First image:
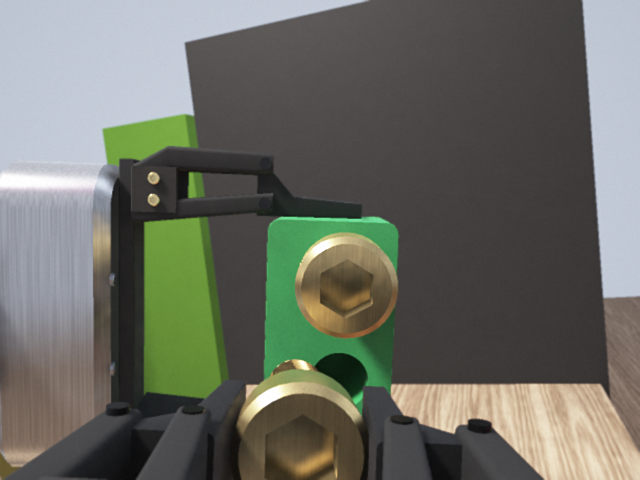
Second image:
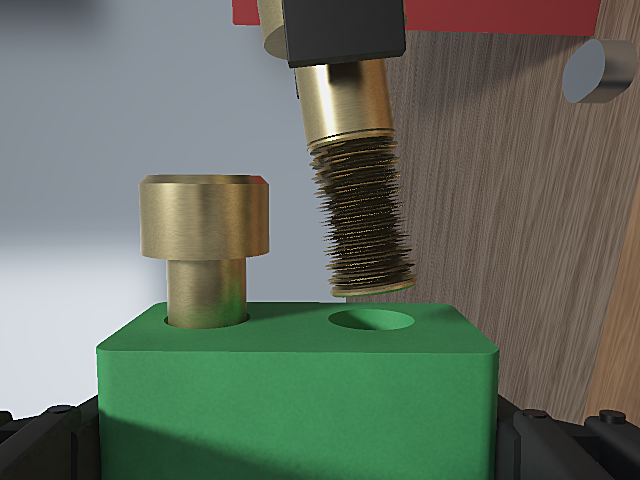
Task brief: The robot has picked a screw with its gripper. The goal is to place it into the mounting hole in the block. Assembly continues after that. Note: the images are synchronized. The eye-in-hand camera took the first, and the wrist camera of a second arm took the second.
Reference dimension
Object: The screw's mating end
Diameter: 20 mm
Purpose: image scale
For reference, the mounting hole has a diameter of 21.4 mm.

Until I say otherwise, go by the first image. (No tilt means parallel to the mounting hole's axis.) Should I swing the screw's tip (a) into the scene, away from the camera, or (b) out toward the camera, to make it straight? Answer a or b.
b
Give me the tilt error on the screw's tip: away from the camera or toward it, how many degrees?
Away from the camera, 9°
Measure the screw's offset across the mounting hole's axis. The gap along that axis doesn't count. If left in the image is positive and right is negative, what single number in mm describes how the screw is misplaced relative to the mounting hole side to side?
+15.6 mm
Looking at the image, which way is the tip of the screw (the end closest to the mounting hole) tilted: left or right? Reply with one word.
left
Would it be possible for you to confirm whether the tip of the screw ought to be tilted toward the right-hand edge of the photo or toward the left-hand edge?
It ought to be tilted toward the right-hand edge.
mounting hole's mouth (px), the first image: (339, 380)
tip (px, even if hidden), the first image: (295, 386)
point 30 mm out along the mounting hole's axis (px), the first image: (340, 414)
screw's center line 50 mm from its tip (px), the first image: (298, 426)
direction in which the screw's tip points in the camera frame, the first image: [-0.05, 0.06, 1.00]
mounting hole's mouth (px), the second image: (370, 318)
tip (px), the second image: (373, 289)
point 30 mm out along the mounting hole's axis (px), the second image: (372, 197)
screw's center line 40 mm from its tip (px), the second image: (346, 107)
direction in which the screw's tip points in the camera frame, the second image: [0.15, 0.99, 0.03]
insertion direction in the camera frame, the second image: [0.00, 0.99, 0.11]
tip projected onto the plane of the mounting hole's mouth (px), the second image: (373, 336)
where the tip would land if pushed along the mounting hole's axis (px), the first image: (297, 376)
